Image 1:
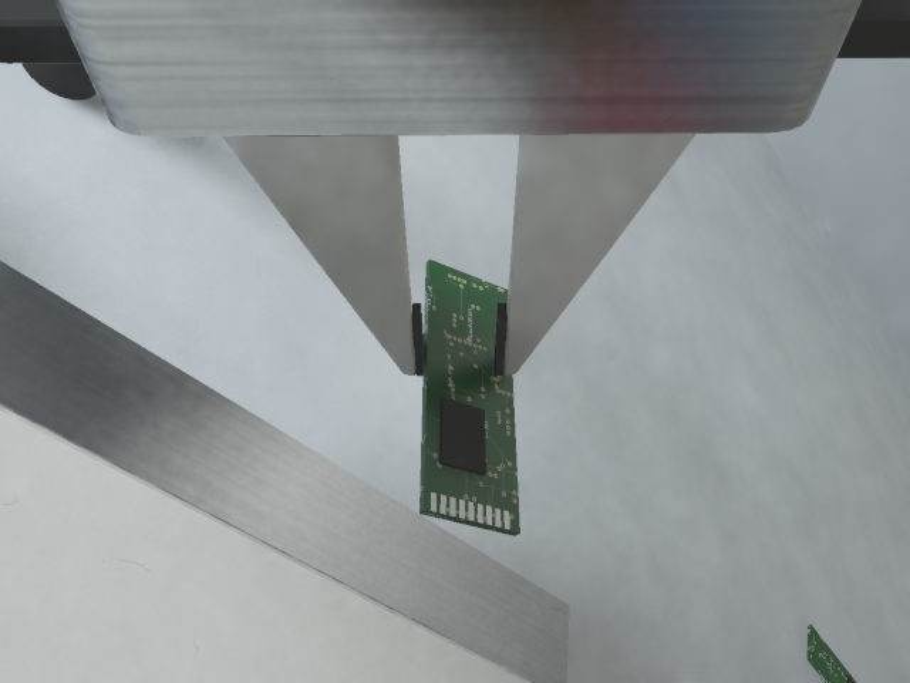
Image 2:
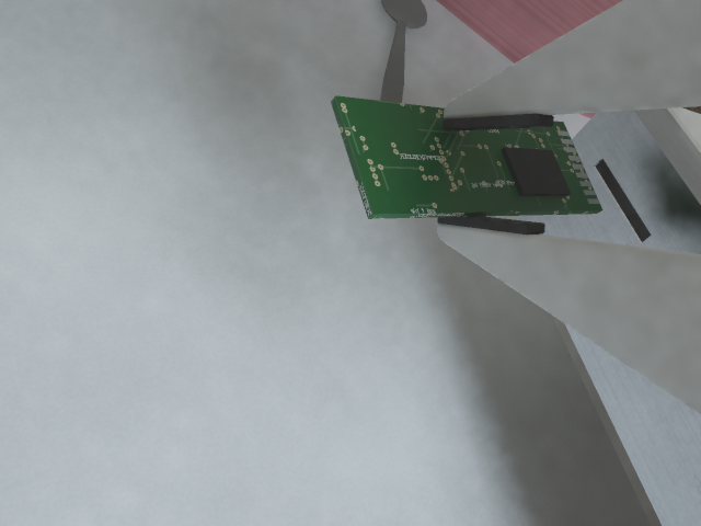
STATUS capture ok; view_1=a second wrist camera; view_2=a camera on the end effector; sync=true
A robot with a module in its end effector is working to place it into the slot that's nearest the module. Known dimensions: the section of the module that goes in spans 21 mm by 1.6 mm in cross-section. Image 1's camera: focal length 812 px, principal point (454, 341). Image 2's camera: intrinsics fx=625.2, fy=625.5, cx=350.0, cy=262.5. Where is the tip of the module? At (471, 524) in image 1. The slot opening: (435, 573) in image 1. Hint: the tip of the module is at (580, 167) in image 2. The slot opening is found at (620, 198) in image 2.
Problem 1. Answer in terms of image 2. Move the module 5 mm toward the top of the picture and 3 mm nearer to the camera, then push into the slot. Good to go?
Not yet. That move goes the wrong way. Swing the module's rear end 6 degrees toward the top of the picture and 9 degrees further from the camera, pivoting on its tip. Roll it 12 degrees anticlockwise, as seen from its rear end. Shift the module 5 mm toward the bottom of the picture and 3 mm nearer to the camera. Then guide it straight in.
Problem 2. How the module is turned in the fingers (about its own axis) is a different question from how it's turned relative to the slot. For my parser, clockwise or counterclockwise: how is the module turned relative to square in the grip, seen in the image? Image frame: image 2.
counterclockwise
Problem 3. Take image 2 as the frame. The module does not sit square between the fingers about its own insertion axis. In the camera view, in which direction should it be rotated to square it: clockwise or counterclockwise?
Clockwise
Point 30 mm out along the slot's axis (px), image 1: (457, 432)
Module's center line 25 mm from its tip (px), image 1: (469, 406)
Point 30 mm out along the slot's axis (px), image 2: (516, 176)
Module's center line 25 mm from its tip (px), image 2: (498, 162)
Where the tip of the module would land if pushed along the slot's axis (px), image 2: (616, 175)
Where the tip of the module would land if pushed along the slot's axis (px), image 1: (463, 582)
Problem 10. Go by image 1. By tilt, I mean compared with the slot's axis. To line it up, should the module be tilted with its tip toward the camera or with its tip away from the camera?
Tilt it 7° with its tip toward the camera.
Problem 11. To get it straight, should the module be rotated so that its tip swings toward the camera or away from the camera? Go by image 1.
Toward the camera
